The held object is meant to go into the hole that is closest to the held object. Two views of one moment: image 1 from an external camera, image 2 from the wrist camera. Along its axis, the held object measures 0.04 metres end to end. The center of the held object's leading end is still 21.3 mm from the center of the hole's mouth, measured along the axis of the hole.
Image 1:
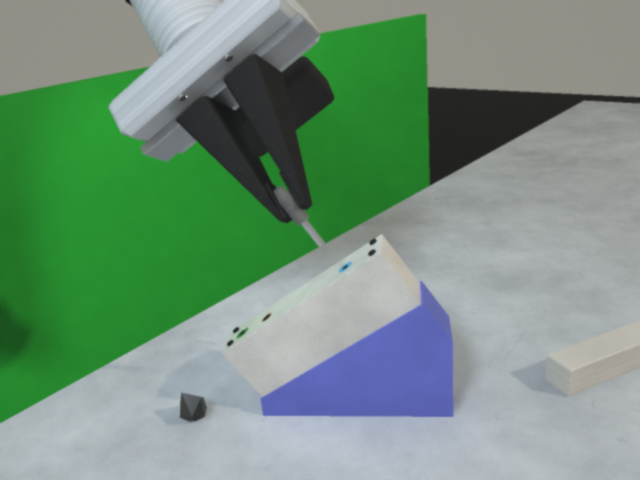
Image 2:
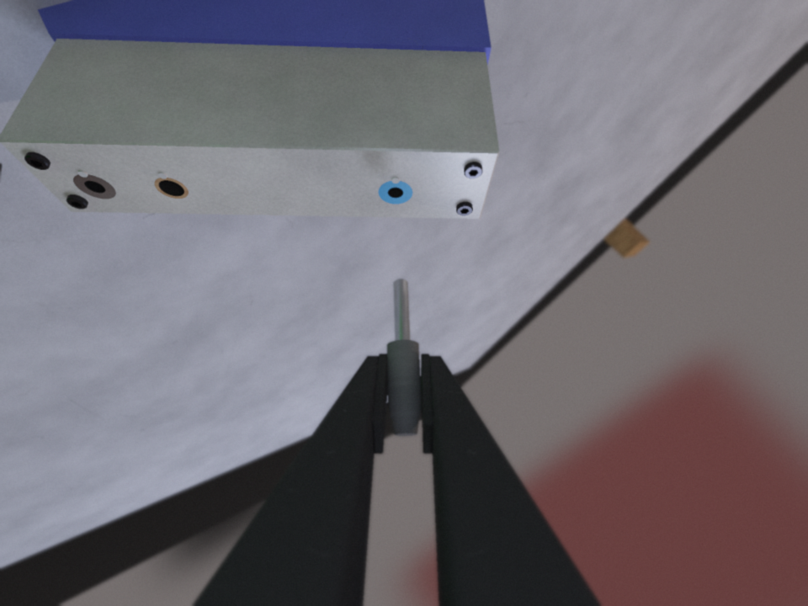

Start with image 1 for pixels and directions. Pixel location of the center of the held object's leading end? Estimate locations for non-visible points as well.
[322, 245]
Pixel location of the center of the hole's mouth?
[345, 267]
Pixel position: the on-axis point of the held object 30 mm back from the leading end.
[289, 203]
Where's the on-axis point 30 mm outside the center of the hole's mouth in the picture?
[312, 227]
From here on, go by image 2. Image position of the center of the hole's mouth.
[395, 192]
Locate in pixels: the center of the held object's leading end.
[400, 280]
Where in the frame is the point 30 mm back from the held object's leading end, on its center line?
[404, 392]
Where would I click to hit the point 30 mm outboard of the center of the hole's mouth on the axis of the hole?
[394, 290]
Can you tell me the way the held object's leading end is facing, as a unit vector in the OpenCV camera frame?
[-0.04, -0.92, 0.40]
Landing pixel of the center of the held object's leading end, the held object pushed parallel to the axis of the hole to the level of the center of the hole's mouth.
[400, 217]
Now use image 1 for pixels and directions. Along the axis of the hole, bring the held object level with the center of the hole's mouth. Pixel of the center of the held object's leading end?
[345, 274]
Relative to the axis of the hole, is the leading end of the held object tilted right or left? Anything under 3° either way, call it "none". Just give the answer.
none
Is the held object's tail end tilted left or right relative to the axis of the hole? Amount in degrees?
Right, 1°
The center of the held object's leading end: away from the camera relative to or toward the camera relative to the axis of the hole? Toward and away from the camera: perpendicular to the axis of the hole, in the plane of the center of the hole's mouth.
Toward
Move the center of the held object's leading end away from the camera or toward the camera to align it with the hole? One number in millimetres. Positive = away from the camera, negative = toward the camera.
10.4
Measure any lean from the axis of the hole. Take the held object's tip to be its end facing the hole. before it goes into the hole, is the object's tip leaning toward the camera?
no
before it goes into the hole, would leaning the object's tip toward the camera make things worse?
no
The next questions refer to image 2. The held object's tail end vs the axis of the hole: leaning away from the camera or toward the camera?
Away
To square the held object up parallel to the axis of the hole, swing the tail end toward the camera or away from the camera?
Toward
